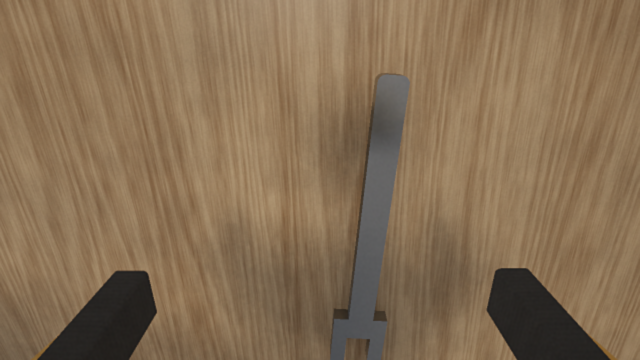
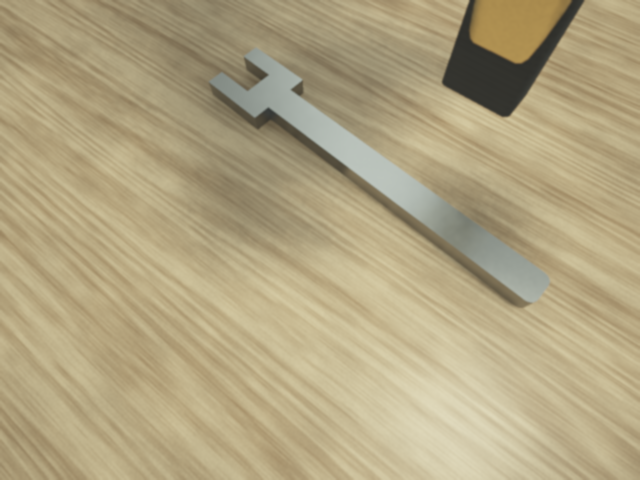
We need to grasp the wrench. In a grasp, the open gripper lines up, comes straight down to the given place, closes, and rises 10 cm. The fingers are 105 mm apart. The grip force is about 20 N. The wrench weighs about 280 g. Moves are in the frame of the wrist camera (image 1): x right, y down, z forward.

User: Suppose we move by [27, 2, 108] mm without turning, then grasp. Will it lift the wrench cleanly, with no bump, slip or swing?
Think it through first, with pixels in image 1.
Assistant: Open fingertips: [280, 239] and [448, 238]
Their height above the table: 5 mm
Way in: clear.
The fingers overlap it by 5 mm from their tips.
Width at the pads: 17 mm
Once gripped, the pads press on it head-on.
Weight: about 280 g
Center of mass: [368, 251], 9 mm horizontally from the middle of where it's gripped
The pads can hold that.
Answer: Yes.
